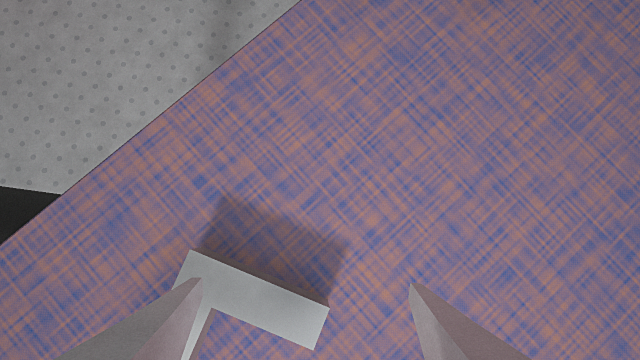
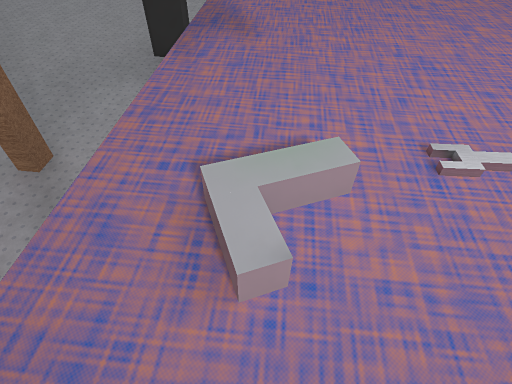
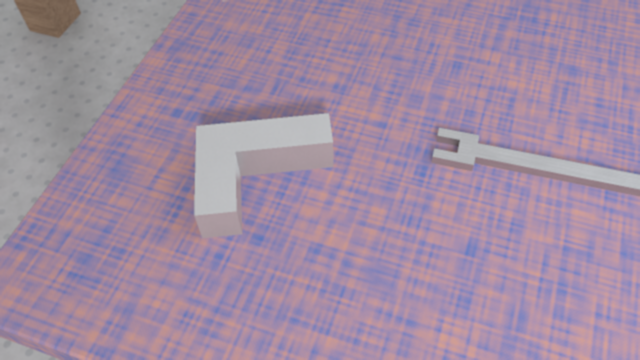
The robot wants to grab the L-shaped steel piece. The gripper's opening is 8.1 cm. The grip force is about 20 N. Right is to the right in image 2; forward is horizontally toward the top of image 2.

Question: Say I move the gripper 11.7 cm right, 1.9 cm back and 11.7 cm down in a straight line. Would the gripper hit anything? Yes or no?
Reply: No
